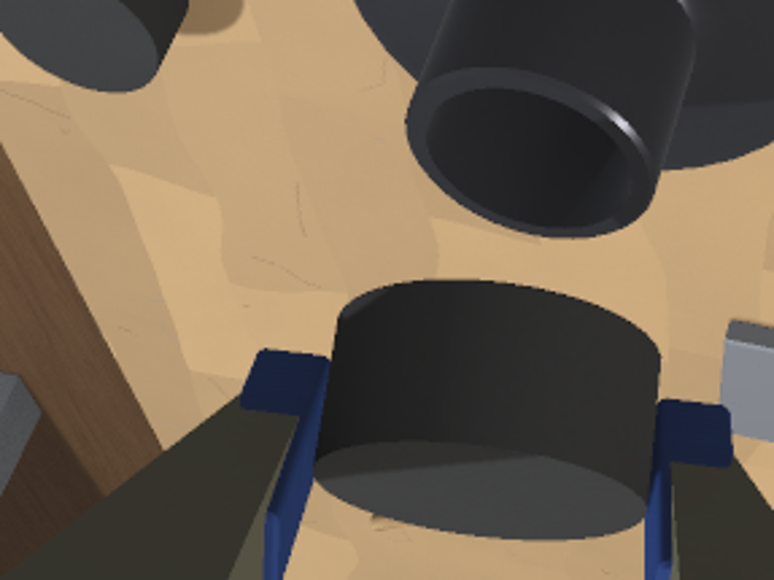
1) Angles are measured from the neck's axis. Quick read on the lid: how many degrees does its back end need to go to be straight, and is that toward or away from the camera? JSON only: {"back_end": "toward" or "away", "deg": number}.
{"back_end": "toward", "deg": 9}
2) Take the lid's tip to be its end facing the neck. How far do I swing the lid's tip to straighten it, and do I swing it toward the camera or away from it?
9°, away from the camera
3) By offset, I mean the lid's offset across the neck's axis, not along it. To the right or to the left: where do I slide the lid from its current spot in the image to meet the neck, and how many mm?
To the left, 3.4 mm
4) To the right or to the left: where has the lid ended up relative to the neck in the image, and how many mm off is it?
To the right, 3.4 mm
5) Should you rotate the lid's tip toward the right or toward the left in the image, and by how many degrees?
Toward the right, 11°
